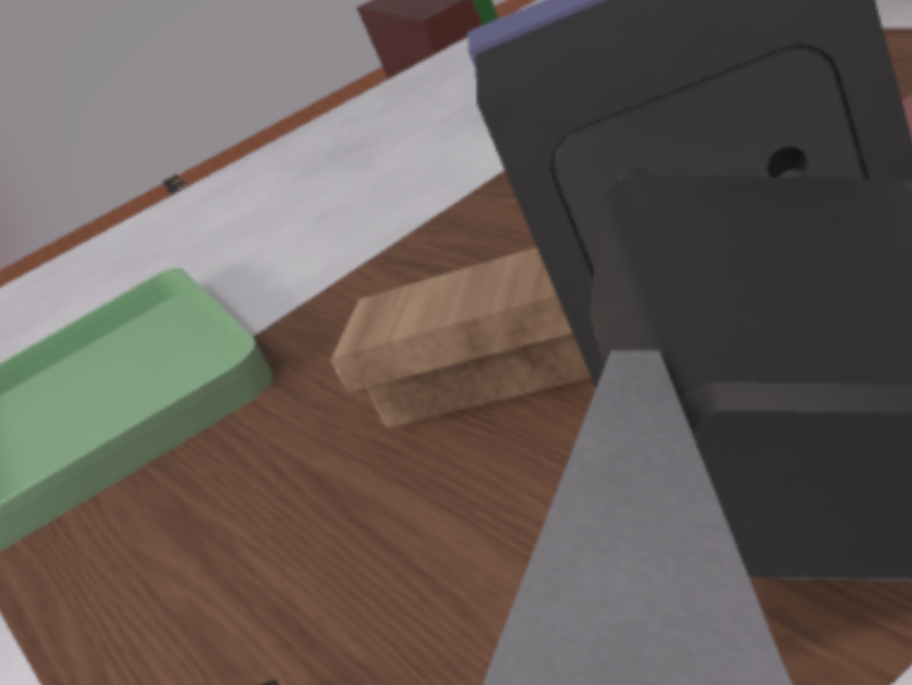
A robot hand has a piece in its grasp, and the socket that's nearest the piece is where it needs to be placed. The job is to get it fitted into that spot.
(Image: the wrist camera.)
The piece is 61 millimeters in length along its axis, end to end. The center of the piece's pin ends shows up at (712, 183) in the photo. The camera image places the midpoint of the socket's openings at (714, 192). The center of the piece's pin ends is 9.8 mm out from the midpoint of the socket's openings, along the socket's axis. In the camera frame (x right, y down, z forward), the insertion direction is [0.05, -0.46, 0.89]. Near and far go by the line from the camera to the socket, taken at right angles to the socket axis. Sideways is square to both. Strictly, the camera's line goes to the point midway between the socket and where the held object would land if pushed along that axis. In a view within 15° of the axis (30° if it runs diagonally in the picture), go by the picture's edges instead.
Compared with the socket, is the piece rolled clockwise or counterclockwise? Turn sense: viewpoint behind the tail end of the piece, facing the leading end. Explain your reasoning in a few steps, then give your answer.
Across its leading end, its midline runs from (616, 182) to (808, 184)
Matched to the socket, that would run from (620, 218) to (807, 147)
So it's rolled about 24° clockwise
=> Clockwise
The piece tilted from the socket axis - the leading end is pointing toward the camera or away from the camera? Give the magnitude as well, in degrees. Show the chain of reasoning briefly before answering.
Leading end at (712, 183)
50 mm back along its center line: (835, 417)
If it were straight, that would be at (814, 392)
The difference has a component of 32.0 px away from the camera
At about 9.83 px/mm, that's 32.0 / 9.83 = 3.3 mm
Its tail end leans asin(3.3 / 50) = 4° that way, so its leading end points toward the camera
=> 4° toward
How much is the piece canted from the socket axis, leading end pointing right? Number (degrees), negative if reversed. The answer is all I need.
-1
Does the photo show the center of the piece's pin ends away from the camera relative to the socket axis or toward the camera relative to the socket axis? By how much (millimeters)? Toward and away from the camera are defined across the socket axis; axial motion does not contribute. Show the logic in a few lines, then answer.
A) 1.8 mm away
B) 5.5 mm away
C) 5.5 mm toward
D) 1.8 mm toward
Leading end at (712, 183), socket at (714, 192)
Gap along the axis ≈ 9.8 mm
Pushed straight in, it lands at (698, 155)
Its miss has a component of 39.6 px toward the camera
Scale that way ≈ 7.19 px/mm
Offset = 39.6 / 7.19 = 5.5 mm
=> C
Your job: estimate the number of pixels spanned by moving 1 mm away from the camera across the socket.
7.1
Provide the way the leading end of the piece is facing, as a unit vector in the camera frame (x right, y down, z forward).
[0.01, -0.50, 0.86]
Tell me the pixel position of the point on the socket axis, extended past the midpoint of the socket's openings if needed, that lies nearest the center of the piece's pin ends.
(728, 221)
